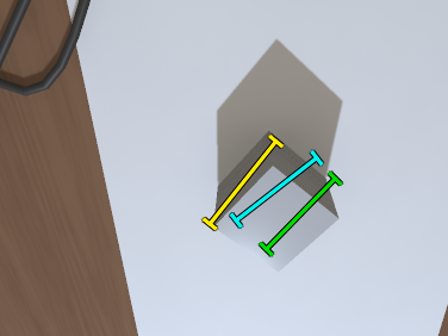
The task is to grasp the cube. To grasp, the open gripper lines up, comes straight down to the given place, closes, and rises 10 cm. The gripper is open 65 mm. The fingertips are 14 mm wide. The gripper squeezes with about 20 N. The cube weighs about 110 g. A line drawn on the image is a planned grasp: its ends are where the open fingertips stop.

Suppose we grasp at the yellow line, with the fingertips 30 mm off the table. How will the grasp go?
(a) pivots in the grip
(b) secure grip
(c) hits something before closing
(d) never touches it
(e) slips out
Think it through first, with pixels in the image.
Open fingertips: [209, 223] and [276, 141]
Way in: clear.
The fingers overlap it by 19 mm from their tips.
Width at the pads: 49 mm
Once gripped, the pads press on it head-on.
Weight: about 110 g
Center of mass: [273, 201], 23 mm horizontally from the middle of where it's gripped
The pads can hold that.
Answer: b
